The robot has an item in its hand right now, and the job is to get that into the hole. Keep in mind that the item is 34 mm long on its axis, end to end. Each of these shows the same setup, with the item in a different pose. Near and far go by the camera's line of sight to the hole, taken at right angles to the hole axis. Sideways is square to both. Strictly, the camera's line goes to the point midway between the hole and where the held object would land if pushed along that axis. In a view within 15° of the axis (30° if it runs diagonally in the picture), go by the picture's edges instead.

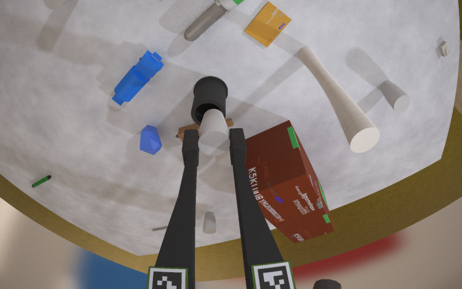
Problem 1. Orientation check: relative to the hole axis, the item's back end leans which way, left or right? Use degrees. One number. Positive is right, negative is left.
3

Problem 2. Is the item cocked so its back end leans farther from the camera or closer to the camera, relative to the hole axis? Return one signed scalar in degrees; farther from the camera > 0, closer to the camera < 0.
-5

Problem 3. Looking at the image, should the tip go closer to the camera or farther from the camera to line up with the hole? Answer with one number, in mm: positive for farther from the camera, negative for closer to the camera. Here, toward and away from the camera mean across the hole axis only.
-1.9

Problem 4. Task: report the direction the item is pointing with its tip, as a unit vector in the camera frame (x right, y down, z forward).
[-0.08, -0.64, 0.76]

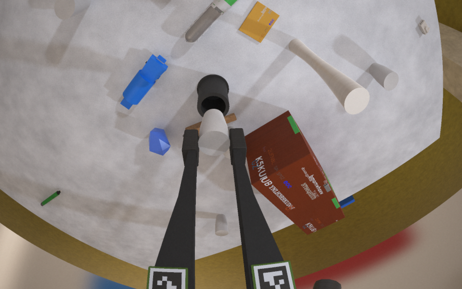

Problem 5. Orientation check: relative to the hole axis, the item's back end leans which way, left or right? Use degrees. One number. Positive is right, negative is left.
0

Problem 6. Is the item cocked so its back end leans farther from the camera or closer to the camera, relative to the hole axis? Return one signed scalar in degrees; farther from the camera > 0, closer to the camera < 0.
0

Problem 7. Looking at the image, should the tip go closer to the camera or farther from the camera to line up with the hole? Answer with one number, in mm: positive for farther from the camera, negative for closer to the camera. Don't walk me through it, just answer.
0.0

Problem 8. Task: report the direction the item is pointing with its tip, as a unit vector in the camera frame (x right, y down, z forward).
[-0.08, -0.64, 0.76]

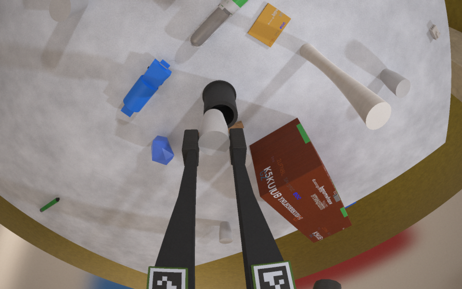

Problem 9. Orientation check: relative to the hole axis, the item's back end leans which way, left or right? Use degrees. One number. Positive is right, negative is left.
0

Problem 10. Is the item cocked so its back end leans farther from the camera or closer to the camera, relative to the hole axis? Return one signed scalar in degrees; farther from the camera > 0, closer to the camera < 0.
0

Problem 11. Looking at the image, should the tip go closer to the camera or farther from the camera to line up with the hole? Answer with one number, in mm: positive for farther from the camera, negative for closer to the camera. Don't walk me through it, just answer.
0.2

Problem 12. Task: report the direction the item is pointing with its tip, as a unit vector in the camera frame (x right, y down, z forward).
[-0.08, -0.64, 0.76]

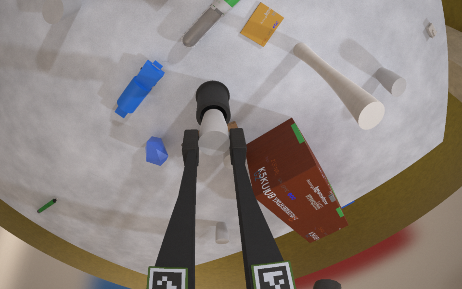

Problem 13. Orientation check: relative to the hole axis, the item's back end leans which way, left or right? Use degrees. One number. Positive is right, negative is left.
-1

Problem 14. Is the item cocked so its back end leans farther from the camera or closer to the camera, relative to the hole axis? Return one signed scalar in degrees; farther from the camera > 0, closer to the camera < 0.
0

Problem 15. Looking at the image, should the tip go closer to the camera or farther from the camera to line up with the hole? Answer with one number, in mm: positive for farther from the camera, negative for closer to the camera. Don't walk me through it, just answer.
0.0

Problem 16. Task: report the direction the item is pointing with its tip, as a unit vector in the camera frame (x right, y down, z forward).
[-0.08, -0.64, 0.76]

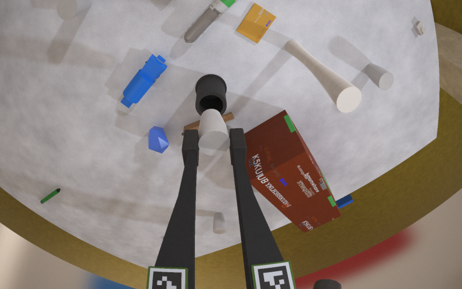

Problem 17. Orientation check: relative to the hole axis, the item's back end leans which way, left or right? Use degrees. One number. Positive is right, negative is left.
4

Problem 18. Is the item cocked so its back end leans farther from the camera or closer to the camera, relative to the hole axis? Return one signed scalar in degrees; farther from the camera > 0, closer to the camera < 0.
0

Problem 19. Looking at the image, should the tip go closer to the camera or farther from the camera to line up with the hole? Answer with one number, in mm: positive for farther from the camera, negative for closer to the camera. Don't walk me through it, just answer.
2.0

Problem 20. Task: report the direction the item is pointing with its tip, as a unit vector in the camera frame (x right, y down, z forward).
[-0.14, -0.64, 0.75]

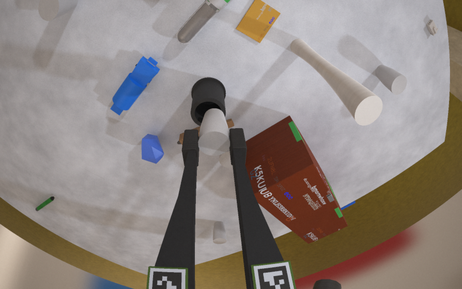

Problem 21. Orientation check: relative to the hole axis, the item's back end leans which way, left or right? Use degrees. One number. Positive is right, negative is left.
-1

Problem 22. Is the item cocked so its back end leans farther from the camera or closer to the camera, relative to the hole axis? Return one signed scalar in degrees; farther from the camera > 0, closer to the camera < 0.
2

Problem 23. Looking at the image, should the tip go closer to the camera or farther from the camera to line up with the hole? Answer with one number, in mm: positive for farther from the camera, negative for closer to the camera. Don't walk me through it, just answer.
-3.0

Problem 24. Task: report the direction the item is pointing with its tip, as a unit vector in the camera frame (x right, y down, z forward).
[-0.05, -0.66, 0.75]

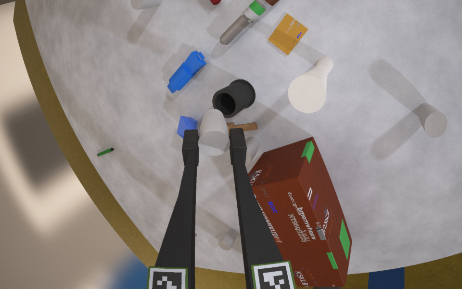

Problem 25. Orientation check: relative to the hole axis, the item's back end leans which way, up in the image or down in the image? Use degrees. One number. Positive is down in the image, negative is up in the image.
27

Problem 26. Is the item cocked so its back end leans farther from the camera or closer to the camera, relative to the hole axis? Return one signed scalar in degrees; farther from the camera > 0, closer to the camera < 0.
-20

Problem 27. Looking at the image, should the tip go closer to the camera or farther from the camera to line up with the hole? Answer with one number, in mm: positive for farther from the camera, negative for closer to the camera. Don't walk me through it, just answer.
5.1

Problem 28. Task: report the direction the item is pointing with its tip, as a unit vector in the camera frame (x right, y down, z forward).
[-0.08, -0.64, 0.76]

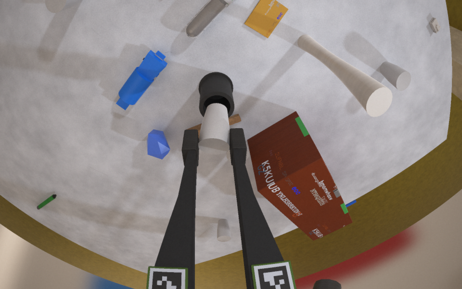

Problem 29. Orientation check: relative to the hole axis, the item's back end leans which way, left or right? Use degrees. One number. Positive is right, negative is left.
-6

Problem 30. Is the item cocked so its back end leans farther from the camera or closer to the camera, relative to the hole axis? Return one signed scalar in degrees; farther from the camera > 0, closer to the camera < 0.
19

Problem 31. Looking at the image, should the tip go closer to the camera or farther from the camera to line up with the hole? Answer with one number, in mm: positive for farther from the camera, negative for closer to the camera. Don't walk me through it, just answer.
0.0

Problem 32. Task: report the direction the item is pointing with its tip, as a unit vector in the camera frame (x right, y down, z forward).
[0.03, -0.86, 0.52]
